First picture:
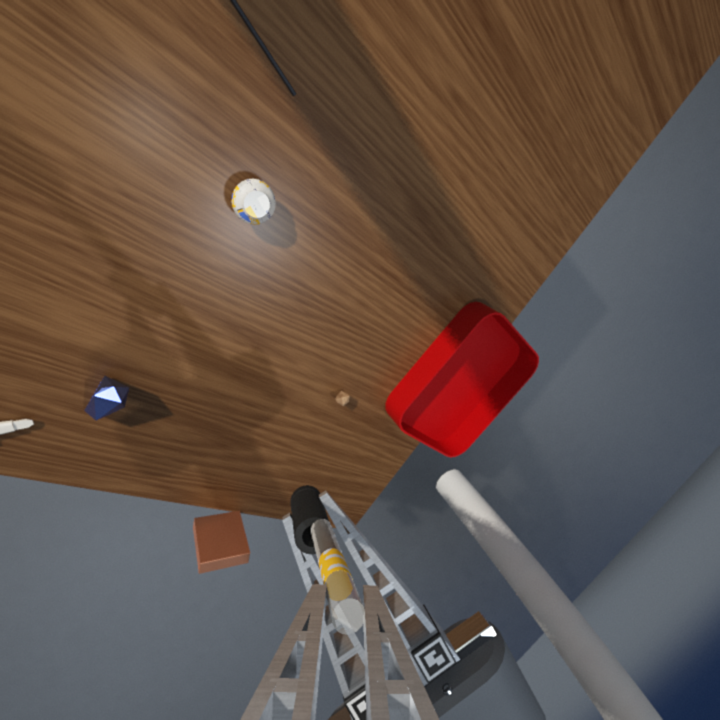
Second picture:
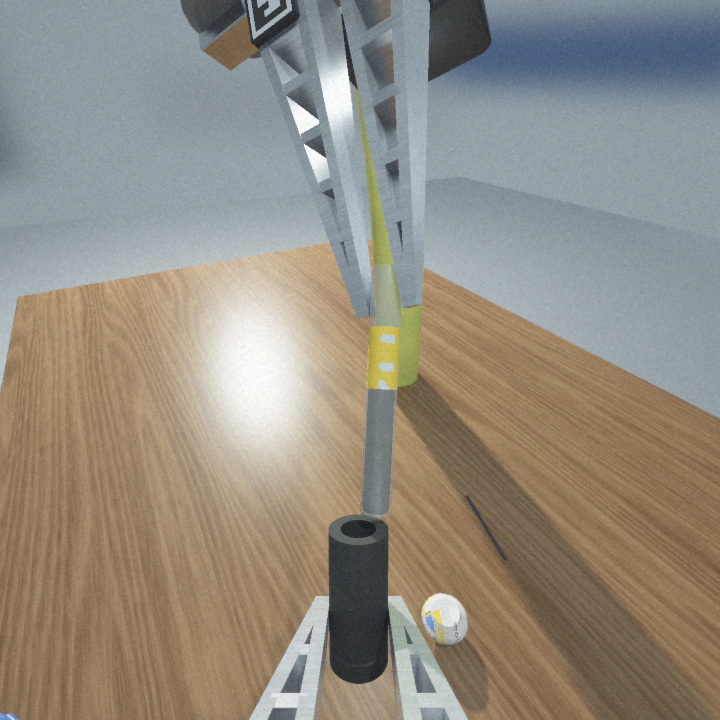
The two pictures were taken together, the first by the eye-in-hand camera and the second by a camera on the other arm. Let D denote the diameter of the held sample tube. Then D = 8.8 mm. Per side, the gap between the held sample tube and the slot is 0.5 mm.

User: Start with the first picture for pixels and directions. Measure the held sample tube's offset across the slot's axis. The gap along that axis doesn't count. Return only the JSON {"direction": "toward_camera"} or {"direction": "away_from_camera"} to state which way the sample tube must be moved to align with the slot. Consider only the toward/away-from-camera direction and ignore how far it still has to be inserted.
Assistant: {"direction": "away_from_camera"}

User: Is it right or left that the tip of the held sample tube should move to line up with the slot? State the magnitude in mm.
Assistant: Left, 4 mm

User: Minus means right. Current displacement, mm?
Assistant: -4 mm

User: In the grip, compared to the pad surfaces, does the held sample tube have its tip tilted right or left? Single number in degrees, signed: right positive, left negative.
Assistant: -10

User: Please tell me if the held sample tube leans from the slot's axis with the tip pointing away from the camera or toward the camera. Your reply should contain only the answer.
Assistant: Away

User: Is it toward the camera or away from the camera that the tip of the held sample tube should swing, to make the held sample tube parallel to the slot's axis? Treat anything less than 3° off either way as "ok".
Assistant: Toward
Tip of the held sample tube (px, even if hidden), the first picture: x=321, y=528
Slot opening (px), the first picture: x=313, y=535
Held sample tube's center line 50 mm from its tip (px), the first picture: x=338, y=582
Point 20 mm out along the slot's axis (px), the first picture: x=318, y=561
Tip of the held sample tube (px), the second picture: x=375, y=513
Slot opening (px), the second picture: x=358, y=528
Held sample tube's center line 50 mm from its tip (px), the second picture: x=384, y=335
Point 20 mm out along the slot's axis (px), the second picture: x=358, y=457
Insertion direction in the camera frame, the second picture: [0.00, 1.00, 0.08]
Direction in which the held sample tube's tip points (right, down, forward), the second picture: [-0.05, 1.00, -0.06]
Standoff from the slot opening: 3 mm
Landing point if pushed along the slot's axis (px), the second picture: x=375, y=524
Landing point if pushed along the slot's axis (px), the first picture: x=320, y=525
